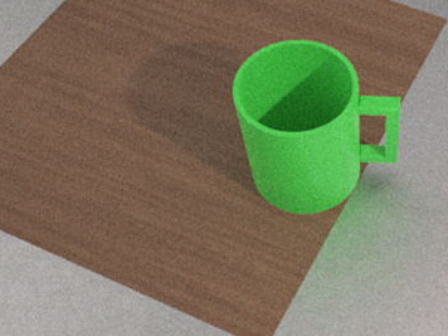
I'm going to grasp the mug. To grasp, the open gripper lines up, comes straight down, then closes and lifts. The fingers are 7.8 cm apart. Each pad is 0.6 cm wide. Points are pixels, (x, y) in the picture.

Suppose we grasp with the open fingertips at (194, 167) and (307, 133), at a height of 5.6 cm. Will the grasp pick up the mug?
Yes.
